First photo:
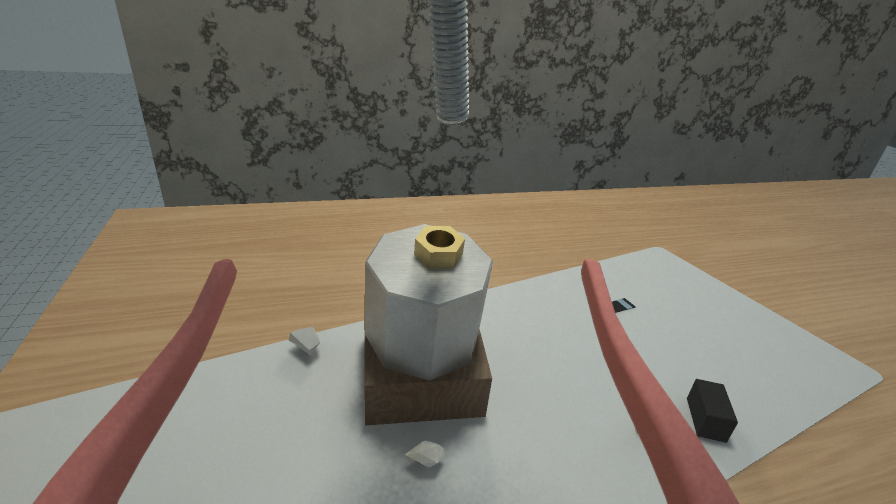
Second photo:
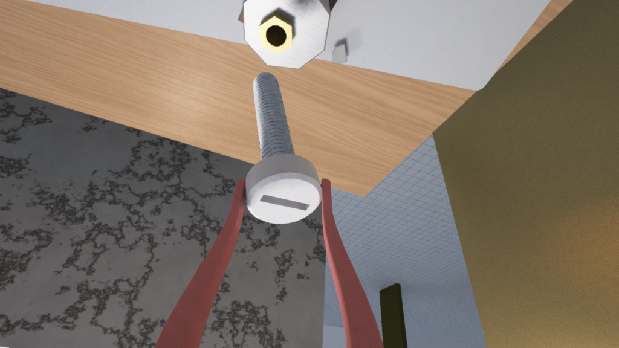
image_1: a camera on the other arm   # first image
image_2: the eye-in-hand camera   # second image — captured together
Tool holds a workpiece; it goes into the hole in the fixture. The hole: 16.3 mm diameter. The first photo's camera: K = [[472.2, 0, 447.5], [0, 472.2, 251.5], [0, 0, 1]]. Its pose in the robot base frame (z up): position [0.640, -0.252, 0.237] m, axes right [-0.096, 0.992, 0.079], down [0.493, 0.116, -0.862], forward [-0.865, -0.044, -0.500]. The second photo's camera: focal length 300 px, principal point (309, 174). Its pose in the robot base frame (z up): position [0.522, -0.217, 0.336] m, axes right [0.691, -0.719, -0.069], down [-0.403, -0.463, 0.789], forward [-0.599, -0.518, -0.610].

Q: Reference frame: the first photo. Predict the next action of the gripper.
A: Swing the workpiece's rear end 8.0° right and 7.0° away from the camera, pivoting on its leading end. Move the workpiece 0.6 mm right and 2.3 mm towards the camera. Then guide it straight in.
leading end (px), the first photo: (452, 116)
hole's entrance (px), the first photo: (440, 238)
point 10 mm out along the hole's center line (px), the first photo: (442, 223)
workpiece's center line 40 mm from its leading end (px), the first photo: (448, 27)
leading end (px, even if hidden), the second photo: (265, 83)
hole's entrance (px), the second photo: (276, 36)
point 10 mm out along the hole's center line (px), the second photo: (275, 41)
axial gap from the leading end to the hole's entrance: 70.5 mm
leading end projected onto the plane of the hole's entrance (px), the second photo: (274, 38)
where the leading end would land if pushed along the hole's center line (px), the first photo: (439, 235)
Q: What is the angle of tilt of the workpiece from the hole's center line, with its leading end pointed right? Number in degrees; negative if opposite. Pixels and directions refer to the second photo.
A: -10.2
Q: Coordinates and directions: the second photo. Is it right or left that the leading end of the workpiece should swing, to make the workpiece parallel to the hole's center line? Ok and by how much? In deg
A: right, 10.2°
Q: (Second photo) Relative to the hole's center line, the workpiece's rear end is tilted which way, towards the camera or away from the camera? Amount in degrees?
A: towards, 3.1°
